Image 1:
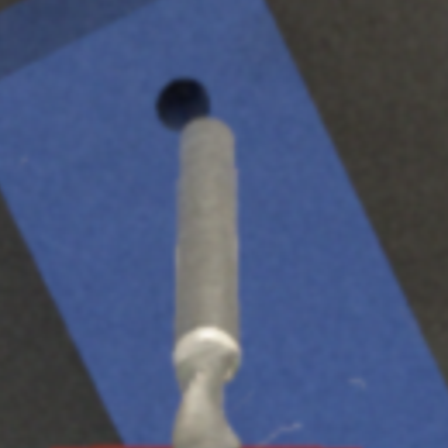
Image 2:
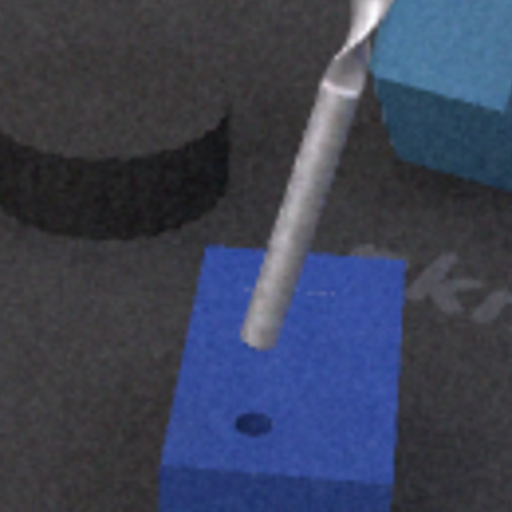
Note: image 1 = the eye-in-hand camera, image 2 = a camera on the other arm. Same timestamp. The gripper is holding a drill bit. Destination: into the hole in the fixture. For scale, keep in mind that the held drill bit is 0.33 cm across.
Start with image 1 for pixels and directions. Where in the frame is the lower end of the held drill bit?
(206, 141)

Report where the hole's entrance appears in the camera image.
(183, 105)

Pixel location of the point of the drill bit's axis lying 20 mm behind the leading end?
(206, 312)

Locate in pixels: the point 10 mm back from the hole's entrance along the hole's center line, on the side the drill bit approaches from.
(209, 145)

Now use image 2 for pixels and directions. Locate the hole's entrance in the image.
(253, 424)

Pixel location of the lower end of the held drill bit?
(257, 341)

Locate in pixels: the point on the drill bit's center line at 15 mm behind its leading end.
(307, 191)

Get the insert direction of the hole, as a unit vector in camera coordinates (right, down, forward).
[0.01, 0.79, 0.61]

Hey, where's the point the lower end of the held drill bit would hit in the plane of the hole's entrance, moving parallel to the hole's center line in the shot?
(253, 424)

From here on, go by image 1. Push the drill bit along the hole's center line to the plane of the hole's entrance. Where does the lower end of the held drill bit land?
(182, 105)

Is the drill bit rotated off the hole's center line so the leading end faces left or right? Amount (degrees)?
10° right

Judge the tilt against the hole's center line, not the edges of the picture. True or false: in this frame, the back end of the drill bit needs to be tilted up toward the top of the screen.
True

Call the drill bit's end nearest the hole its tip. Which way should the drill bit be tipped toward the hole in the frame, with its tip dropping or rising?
dropping
